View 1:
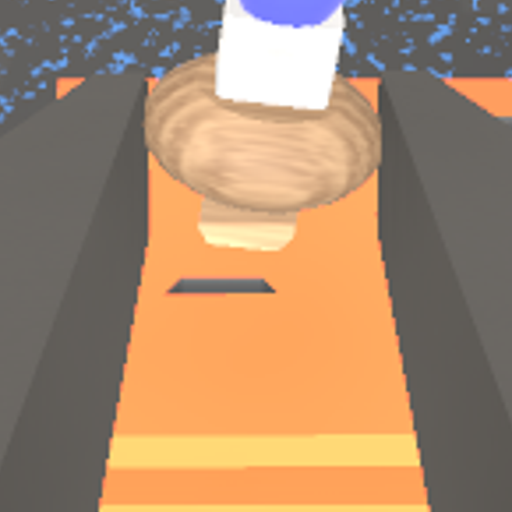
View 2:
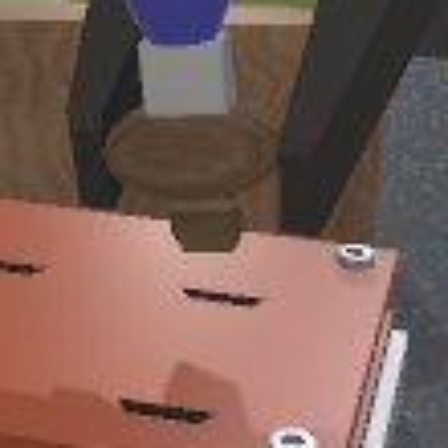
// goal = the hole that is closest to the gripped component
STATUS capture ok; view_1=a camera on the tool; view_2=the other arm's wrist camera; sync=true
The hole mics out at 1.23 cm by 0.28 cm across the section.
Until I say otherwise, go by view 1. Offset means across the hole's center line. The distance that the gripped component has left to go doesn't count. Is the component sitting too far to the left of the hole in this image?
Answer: No
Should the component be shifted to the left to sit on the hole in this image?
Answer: Yes
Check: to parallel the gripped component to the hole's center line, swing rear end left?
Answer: yes
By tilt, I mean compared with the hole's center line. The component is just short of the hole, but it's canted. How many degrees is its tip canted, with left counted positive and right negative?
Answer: +8°
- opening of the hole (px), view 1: (221, 285)
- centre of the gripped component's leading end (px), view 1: (242, 244)
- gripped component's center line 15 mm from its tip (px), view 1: (263, 130)
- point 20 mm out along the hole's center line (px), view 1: (218, 134)
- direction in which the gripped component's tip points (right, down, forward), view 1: [-0.15, 0.82, 0.55]
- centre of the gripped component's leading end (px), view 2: (207, 251)
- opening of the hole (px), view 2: (221, 297)
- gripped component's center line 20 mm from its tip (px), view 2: (191, 111)
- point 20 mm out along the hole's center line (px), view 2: (227, 160)
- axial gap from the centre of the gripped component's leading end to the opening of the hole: 6 mm
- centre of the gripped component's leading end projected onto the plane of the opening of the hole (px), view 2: (206, 293)
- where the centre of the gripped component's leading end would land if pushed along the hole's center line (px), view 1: (243, 289)
